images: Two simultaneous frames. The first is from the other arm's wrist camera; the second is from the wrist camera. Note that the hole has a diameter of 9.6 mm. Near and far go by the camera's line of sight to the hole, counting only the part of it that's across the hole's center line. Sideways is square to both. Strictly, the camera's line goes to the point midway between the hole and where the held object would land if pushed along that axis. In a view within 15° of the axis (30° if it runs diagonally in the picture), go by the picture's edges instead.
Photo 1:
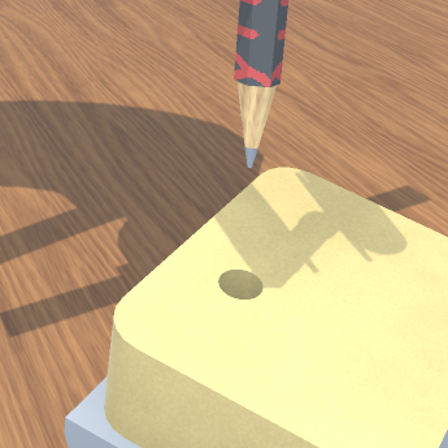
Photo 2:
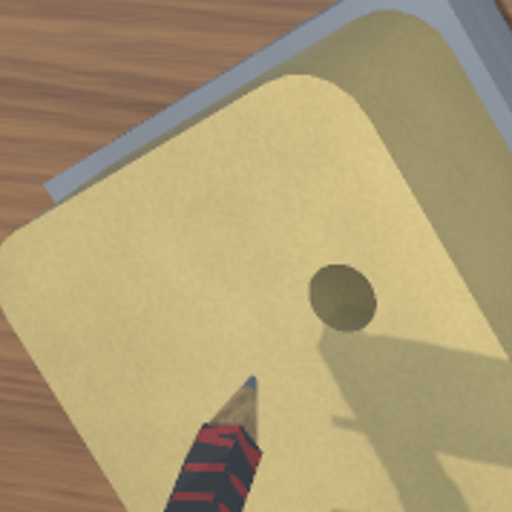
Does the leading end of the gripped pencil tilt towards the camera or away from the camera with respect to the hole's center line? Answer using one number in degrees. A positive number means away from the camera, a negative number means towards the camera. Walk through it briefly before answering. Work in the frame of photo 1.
If it were straight, the gripped pencil would be seen about 57° from end-on
It's seen about 72° from end-on
Its back end leans 72 - 57 = 15° away from the camera, so its leading end points towards the camera
Answer: -15

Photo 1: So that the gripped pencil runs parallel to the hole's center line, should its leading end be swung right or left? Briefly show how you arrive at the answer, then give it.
Leading end at (249, 167)
30 mm back along its center line: (263, 4)
If it were straight, that would be at (280, 20)
The difference has a component of 20.6 px left
At about 5.83 px/mm, that's 20.6 / 5.83 = 3.5 mm
Its back end leans asin(3.5 / 30) = 7° that way, so its leading end points right
Answer: left
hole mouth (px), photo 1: (240, 284)
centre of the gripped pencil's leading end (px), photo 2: (253, 378)
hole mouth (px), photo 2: (342, 298)
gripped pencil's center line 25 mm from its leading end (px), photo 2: (209, 494)
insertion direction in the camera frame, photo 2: [0.54, -0.48, 0.69]
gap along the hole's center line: 29.2 mm
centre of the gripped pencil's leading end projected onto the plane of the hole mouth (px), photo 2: (355, 281)
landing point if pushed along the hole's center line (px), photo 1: (225, 280)
